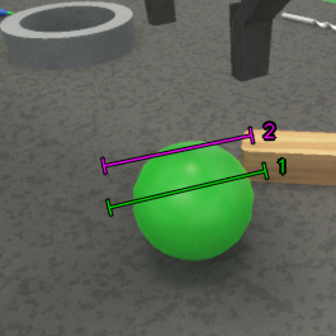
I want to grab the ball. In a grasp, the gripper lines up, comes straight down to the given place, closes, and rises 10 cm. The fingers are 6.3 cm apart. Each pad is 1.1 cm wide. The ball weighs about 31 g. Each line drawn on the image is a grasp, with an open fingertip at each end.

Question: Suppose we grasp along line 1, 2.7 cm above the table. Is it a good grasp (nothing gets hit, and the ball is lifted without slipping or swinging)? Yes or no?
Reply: Yes
